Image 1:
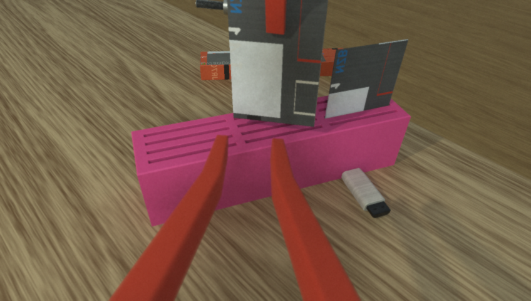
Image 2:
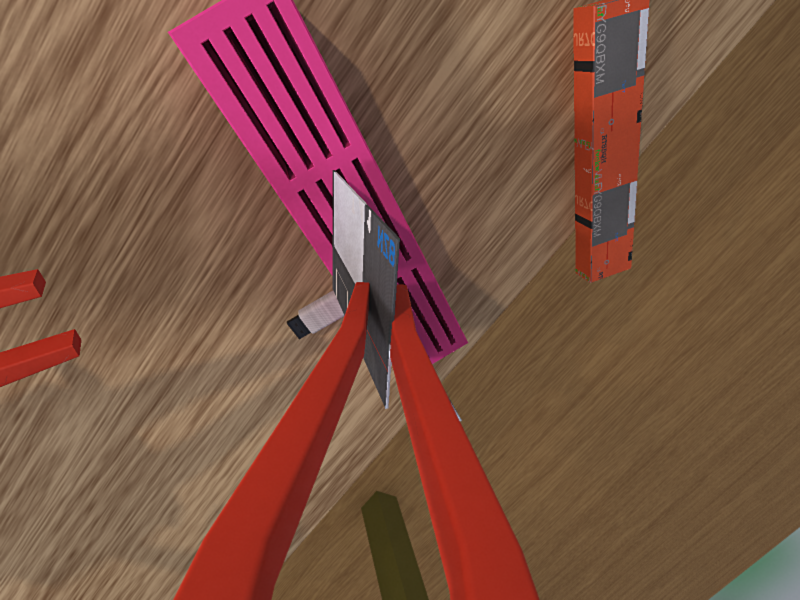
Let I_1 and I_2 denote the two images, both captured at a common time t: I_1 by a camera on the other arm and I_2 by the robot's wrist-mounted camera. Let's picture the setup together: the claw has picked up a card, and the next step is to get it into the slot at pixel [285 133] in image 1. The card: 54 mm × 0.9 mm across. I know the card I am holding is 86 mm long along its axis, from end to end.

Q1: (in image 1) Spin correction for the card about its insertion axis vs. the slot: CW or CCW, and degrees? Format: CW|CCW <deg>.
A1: CCW 31
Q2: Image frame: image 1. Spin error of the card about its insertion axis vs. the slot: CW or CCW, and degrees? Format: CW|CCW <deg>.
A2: CW 31
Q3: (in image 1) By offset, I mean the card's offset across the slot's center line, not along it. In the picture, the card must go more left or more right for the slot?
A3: More right
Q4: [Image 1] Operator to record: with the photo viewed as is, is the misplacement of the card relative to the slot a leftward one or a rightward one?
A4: Leftward
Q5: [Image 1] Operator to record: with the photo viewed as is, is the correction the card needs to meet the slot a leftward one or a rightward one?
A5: Rightward
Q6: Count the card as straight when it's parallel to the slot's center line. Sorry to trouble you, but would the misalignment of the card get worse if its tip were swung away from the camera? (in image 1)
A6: No
